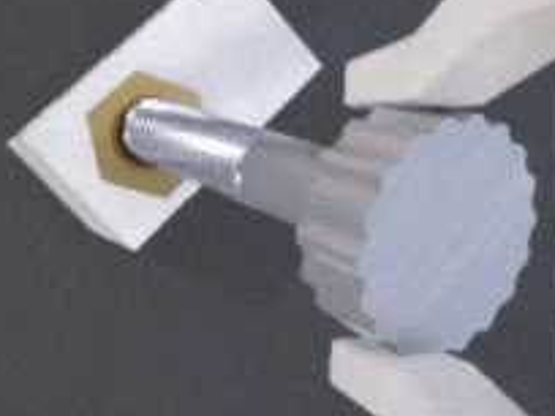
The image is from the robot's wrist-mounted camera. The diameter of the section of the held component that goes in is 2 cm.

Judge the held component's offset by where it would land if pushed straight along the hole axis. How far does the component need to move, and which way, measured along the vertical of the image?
1.8 mm toward the bottom
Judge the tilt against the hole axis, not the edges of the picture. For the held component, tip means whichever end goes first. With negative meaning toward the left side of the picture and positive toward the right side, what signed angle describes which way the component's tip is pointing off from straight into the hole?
-13.9°
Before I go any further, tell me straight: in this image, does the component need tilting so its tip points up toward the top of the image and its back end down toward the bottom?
No
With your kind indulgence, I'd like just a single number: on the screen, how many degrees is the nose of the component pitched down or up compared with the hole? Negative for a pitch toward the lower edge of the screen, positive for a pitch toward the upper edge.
+11.6°
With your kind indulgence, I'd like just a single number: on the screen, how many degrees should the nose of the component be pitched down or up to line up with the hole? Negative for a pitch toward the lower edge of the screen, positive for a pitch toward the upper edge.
-11.6°
